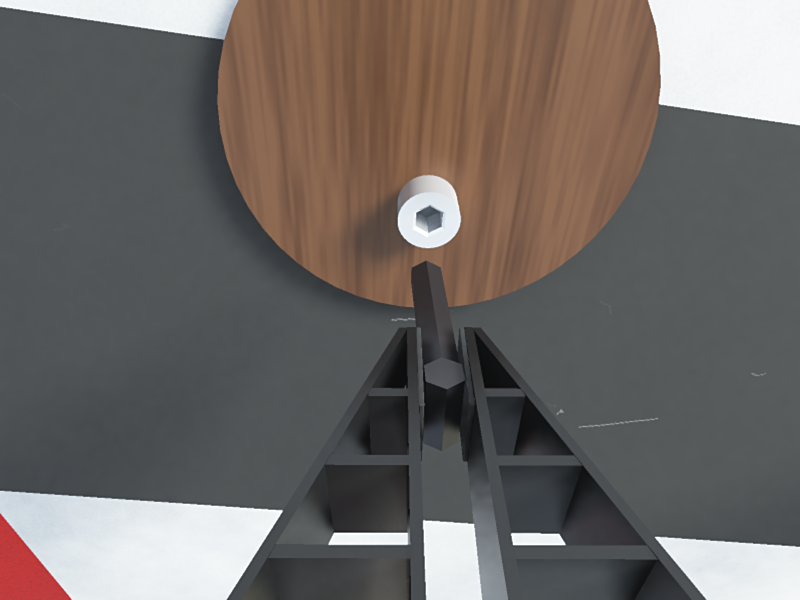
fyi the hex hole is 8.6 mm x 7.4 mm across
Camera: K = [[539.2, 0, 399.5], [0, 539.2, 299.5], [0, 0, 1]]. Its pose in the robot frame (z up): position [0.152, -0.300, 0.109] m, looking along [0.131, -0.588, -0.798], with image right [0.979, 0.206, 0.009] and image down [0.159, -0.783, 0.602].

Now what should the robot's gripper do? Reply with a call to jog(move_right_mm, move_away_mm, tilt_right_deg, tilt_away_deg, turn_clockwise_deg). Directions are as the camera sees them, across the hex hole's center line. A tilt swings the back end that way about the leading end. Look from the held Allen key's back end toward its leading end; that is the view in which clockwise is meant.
jog(2.2, -1.7, -2, 0, 2)
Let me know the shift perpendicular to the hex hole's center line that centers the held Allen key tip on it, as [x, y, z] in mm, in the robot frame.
[1.6, 2.3, 0.0]
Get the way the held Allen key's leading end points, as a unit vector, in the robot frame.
[-0.04, -0.01, -1.00]
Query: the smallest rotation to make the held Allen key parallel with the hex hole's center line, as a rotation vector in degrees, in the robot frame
[0, -2, 0]
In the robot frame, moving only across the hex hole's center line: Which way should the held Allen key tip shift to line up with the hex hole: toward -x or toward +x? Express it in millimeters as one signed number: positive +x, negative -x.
2
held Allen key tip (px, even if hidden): [425, 273]
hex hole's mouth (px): [429, 221]
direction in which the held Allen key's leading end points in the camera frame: [-0.05, -0.60, 0.80]
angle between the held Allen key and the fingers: 2.9°
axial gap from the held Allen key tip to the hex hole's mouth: 23 mm
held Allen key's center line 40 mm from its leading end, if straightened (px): [435, 395]
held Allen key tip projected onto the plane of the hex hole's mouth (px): [421, 227]
